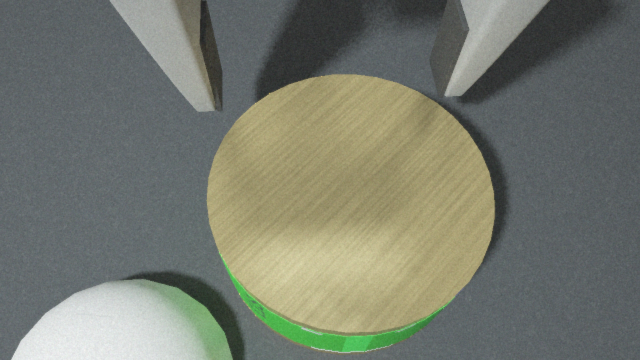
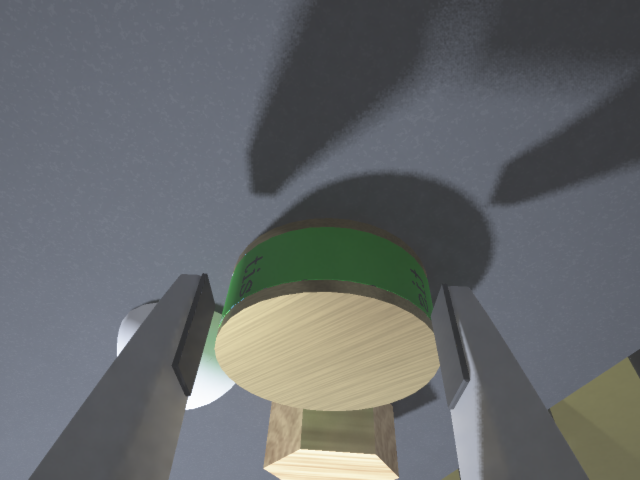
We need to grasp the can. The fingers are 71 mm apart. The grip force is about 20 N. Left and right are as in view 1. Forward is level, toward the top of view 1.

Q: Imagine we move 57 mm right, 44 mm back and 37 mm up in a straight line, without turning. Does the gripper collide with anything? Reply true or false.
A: false
